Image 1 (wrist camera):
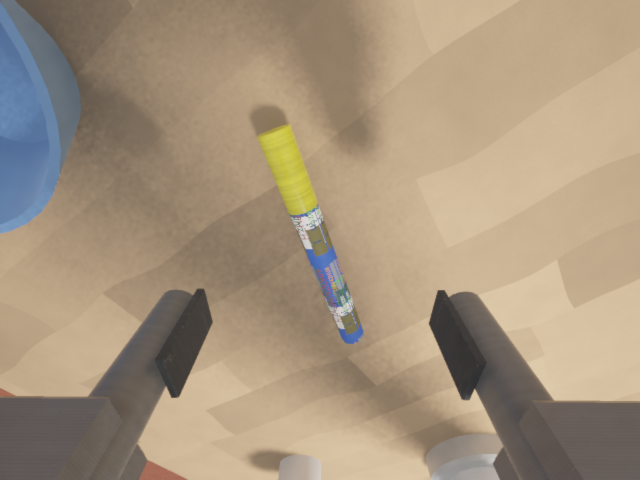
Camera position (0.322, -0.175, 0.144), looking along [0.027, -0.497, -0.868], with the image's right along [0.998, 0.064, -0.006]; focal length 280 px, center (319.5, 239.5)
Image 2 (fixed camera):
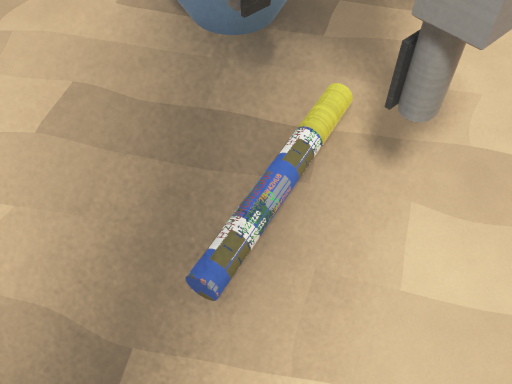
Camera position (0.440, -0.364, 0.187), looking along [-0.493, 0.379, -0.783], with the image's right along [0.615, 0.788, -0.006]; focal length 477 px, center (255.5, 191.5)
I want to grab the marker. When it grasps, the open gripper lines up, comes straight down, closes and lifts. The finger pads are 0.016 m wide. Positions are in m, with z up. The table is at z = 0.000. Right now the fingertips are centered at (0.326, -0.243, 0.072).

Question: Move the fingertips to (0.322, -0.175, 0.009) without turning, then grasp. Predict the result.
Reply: The fingers miss it, and close on air.

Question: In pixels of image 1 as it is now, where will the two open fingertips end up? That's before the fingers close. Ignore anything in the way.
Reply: (231, 80) and (414, 80)

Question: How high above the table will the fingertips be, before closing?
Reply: 0.009 m
